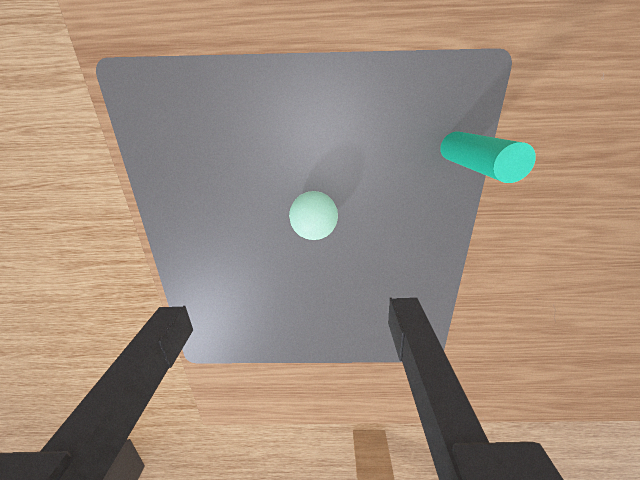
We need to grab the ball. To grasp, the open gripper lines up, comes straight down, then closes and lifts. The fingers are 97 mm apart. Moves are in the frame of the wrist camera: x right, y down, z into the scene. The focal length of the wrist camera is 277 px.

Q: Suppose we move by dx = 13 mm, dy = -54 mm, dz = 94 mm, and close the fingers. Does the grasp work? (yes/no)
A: yes

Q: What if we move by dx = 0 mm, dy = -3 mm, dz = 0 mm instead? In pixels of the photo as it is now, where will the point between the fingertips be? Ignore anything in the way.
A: (288, 307)

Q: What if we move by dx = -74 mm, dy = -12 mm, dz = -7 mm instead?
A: (125, 291)

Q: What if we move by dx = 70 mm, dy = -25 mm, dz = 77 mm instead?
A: (392, 254)
